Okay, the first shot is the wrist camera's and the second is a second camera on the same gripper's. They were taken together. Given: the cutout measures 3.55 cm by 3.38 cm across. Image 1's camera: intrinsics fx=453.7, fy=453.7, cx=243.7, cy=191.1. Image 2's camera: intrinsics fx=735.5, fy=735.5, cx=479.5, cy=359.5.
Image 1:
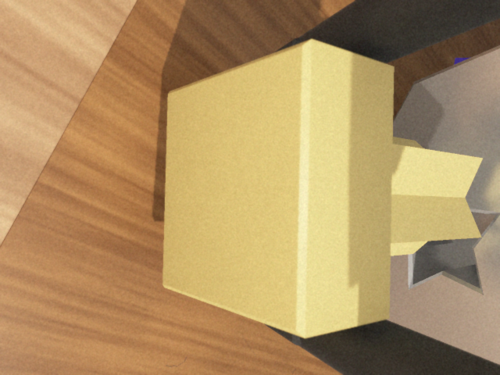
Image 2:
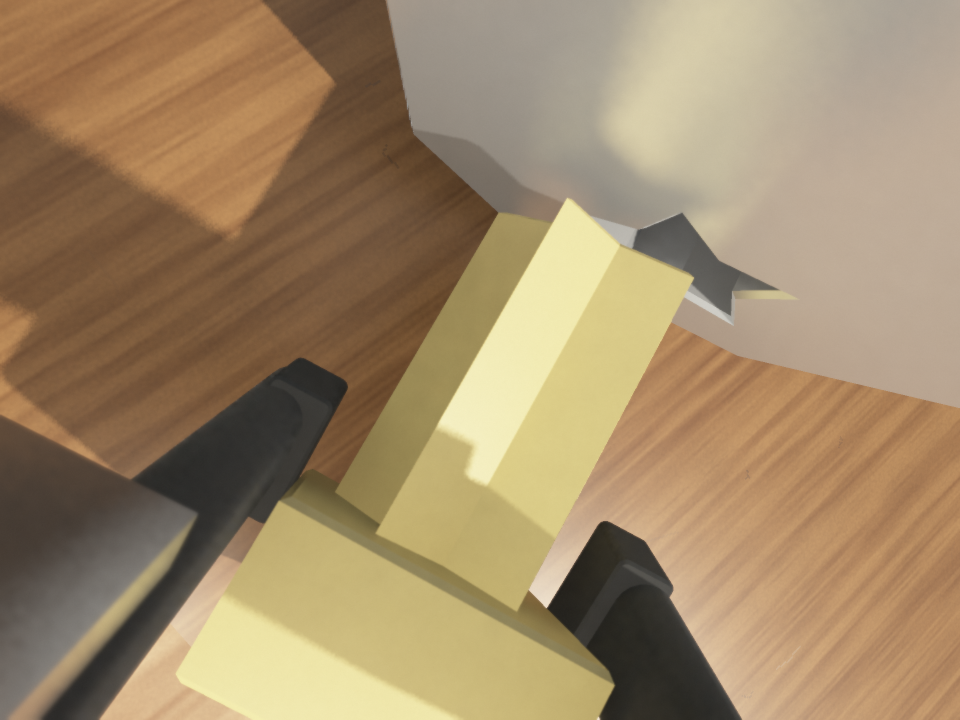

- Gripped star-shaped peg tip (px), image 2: (599, 256)
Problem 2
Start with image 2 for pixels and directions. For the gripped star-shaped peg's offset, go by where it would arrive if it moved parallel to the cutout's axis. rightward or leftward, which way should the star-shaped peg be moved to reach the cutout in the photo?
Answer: rightward
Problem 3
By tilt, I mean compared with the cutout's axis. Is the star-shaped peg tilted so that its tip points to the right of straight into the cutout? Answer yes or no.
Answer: yes
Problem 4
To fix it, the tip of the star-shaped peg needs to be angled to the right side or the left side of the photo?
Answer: It needs to be angled to the left side.
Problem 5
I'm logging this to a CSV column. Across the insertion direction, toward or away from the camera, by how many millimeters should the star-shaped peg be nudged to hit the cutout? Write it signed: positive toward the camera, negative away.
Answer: -4.6
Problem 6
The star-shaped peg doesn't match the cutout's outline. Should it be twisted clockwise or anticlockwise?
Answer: clockwise
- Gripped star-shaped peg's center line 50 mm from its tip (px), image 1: (316, 192)
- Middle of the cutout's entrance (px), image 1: (437, 237)
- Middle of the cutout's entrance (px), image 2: (675, 267)
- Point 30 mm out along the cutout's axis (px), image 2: (596, 425)
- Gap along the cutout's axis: 5.7 mm
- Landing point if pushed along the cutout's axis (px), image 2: (614, 227)
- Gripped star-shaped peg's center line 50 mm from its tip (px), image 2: (446, 531)
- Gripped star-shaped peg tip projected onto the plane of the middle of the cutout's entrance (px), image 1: (442, 197)
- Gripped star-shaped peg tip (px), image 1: (432, 197)
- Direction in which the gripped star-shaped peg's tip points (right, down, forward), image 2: [0.49, -0.86, 0.15]
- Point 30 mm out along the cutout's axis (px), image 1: (377, 244)
